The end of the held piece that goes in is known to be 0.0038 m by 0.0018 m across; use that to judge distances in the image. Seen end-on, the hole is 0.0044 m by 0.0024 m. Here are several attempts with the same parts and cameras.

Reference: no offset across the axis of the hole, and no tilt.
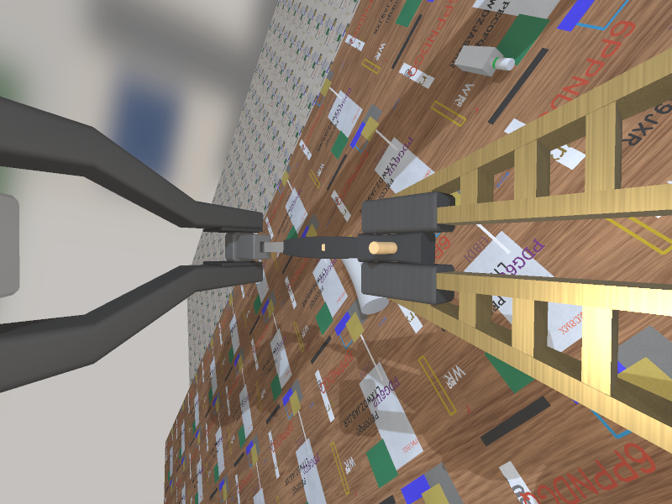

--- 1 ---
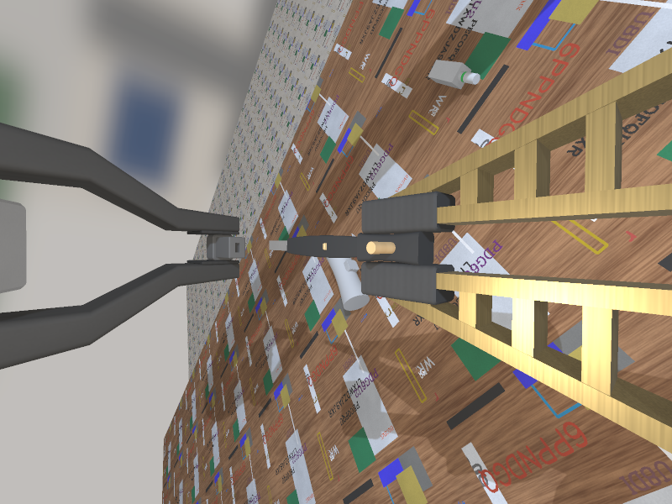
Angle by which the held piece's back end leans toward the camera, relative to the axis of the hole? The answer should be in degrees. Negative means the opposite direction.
2.4

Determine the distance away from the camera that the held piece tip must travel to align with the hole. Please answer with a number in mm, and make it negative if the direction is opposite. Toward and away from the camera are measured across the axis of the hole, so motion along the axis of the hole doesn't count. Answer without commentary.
-1.0

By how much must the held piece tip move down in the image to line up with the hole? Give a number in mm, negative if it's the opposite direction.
1.1

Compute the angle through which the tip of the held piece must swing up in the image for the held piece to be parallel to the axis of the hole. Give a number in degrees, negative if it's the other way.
-0.7

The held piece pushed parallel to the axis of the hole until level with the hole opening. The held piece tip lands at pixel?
(239, 245)

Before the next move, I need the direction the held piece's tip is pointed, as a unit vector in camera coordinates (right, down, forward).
[-0.65, -0.03, 0.76]
